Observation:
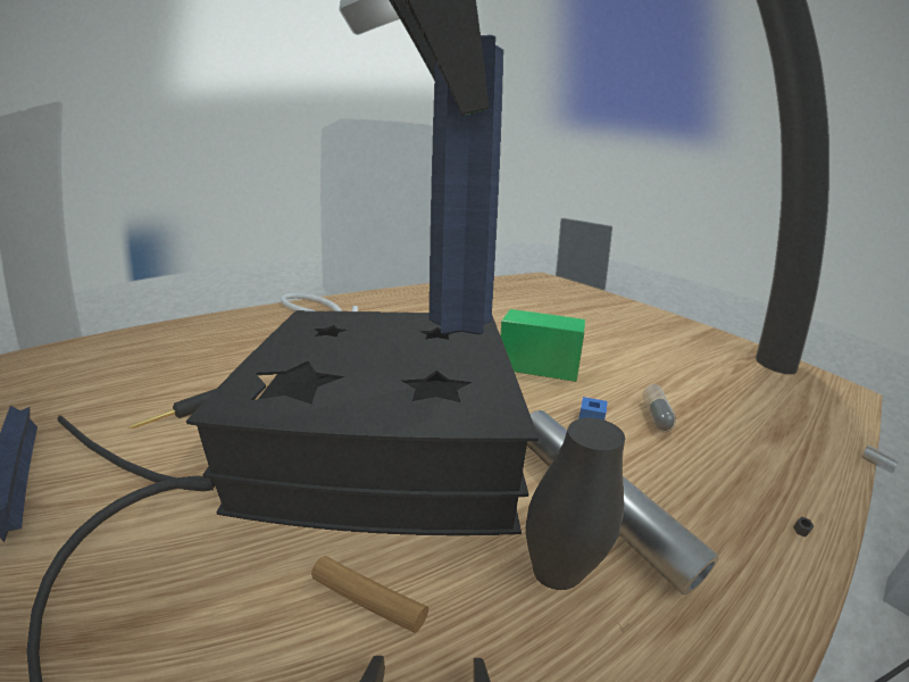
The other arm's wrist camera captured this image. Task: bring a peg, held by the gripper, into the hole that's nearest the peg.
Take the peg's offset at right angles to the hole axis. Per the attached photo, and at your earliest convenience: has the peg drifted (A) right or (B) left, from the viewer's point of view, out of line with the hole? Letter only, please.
A
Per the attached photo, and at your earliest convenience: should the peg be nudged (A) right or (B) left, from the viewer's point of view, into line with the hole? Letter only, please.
B
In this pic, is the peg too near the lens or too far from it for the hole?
Too near
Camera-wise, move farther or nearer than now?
Farther
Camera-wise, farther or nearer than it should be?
Nearer
